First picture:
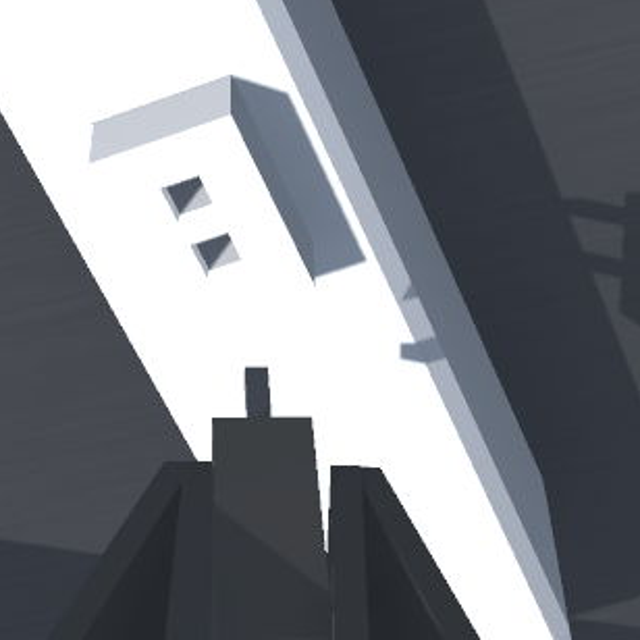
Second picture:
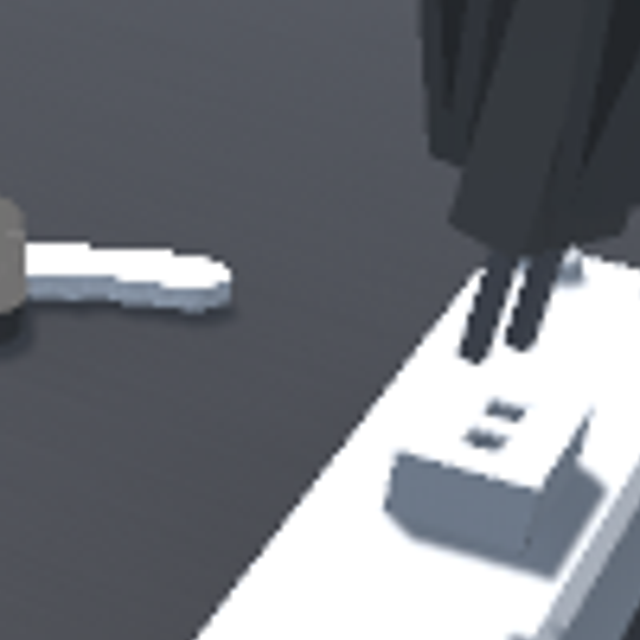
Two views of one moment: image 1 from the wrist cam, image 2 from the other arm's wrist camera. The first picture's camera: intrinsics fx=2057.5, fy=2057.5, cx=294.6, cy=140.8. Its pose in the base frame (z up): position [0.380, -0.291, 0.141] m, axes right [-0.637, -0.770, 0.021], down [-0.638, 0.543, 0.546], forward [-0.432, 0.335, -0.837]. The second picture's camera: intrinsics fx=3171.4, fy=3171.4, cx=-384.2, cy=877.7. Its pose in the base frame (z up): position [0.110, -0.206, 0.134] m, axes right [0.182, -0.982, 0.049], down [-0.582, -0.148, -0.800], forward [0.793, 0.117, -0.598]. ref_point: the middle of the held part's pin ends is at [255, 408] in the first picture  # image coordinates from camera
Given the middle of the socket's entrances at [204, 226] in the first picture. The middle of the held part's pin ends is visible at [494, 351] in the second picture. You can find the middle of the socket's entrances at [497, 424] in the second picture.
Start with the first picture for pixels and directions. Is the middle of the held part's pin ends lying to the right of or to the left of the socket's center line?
right

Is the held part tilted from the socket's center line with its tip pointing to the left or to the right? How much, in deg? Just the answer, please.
left, 1.7 degrees

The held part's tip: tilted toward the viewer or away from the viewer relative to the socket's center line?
away

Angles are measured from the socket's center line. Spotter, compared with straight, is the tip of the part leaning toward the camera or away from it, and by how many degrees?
Away from the camera, 5.6°

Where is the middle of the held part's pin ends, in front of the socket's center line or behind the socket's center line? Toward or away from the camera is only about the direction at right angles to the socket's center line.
behind

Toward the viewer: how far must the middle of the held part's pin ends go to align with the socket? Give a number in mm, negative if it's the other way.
7.8

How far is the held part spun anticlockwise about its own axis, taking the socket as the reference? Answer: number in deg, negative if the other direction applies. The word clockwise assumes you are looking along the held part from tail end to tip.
-23.2
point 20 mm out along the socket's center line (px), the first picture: [199, 421]
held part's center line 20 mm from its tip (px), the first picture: [267, 609]
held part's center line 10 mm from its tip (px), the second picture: [540, 213]
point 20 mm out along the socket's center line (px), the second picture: [560, 162]
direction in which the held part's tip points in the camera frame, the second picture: [-0.14, 0.81, 0.56]
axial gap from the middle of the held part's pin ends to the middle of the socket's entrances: 9.6 mm
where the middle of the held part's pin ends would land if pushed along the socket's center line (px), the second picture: [465, 475]
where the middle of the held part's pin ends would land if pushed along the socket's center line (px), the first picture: [254, 318]

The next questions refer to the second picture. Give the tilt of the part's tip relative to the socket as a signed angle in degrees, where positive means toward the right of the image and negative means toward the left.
-4.4°

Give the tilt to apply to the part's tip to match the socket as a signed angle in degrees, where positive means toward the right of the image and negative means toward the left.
+4.4°
